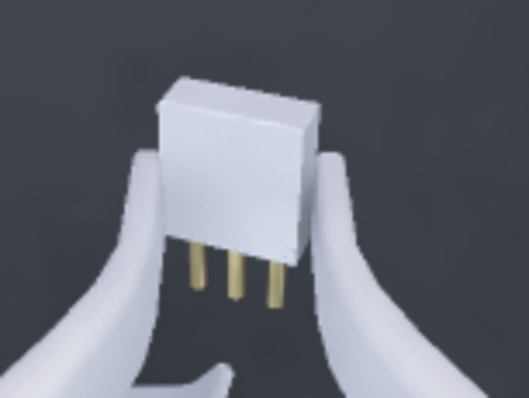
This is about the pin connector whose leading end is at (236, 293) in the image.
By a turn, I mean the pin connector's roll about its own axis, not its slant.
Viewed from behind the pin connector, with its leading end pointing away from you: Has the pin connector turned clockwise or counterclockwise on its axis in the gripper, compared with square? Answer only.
clockwise
